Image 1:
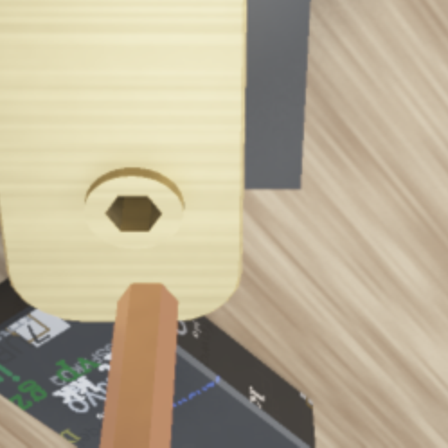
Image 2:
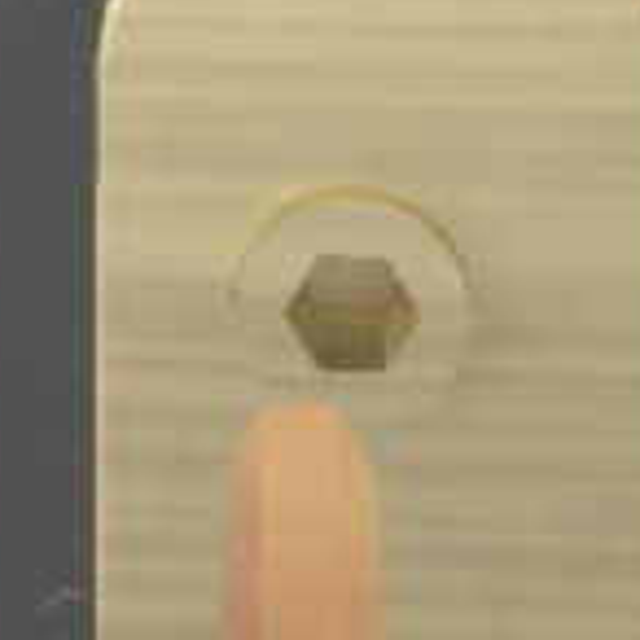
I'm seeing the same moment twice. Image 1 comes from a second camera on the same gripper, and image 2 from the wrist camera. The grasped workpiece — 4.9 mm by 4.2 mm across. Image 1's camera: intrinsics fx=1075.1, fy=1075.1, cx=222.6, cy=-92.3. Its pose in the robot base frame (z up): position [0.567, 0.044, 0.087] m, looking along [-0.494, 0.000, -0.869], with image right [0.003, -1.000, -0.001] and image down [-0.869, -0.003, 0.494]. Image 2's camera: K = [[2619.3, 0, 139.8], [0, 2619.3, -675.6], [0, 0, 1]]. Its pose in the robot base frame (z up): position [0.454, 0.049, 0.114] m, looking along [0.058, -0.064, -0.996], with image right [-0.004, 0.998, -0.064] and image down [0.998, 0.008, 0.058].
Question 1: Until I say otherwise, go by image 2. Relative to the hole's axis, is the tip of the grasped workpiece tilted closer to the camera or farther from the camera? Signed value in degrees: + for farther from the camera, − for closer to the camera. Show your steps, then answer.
If it were straight, the grasped workpiece would be seen about 27° from end-on
It's seen about 26° from end-on
Its back end leans 27 - 26 = 1° closer to the camera, so its tip points farther from the camera
Answer: 1
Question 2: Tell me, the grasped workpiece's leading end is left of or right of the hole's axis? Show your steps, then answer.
Tip at (299, 464), hole at (352, 314)
Gap along the axis ≈ 9.9 mm
Pushed straight in, it lands at (300, 333)
Its miss has a component of 52.2 px left
Scale that way ≈ 26.85 px/mm
Offset = 52.2 / 26.85 = 1.9 mm
Answer: left
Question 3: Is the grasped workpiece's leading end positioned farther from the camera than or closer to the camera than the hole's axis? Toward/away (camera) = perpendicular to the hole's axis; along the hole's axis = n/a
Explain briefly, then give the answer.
Image 2: tip at (299, 464), hole at (352, 314)
Image 1: tip at (148, 298), hole at (133, 213)
Let g be the gap along the axis, d the offset away from image 2's camera, and s the offset to the right in image 2
s ≈ -1.9 mm
In image 2 it looks 4.7 mm out along the axis: 0.41 g + 0.91 d + 0.02 s = 4.7
In image 1 it looks 6.4 mm out along the axis: 0.72 g - 0.69 d + 0.09 s = 6.4
Solving: g = 9.9 mm, d = 0.8 mm
Answer: farther
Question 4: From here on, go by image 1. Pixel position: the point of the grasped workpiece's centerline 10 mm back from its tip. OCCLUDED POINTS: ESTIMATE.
(138, 412)
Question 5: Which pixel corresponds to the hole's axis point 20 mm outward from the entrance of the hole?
(113, 419)
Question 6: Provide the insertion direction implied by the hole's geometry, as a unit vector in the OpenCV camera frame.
[0.00, -0.49, 0.87]
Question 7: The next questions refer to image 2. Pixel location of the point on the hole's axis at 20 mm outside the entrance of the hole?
(364, 606)
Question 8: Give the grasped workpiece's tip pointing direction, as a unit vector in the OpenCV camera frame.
[0.05, -0.04, 1.00]
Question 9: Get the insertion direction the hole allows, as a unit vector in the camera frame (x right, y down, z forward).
[0.06, -0.06, 1.00]
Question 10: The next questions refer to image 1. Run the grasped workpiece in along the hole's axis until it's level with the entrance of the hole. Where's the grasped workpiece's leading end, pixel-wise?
(155, 206)
